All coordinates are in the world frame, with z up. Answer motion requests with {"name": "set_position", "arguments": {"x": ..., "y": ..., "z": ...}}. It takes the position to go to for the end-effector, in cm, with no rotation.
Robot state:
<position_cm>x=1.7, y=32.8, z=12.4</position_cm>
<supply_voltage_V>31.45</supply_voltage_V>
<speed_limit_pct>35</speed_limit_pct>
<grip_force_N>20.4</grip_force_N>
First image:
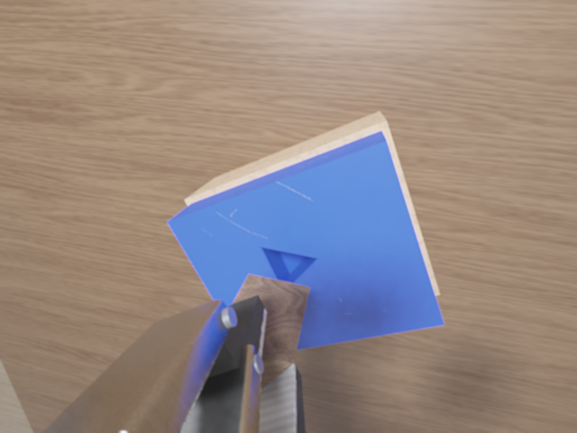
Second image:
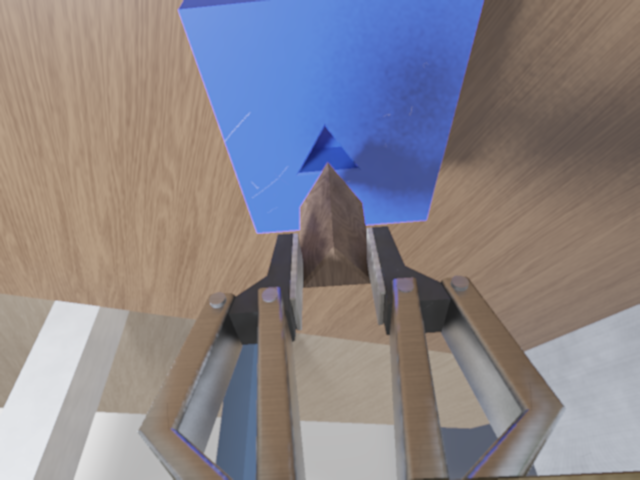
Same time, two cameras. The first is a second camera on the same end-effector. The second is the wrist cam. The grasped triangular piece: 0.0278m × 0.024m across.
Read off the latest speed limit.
35%

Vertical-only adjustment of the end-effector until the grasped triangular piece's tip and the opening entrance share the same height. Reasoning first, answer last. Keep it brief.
Now at x=1.7, y=32.8, z=12.4
Move by x=0.0, y=0.0, z=-2.1
x: 1.7 + 0.0 = 1.7
y: 32.8 + 0.0 = 32.8
z: 12.4 - 2.1 = 10.3
So: {"name": "set_position", "arguments": {"x": 1.7, "y": 32.8, "z": 10.3}}

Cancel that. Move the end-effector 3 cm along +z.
{"name": "set_position", "arguments": {"x": 1.7, "y": 32.8, "z": 15.4}}
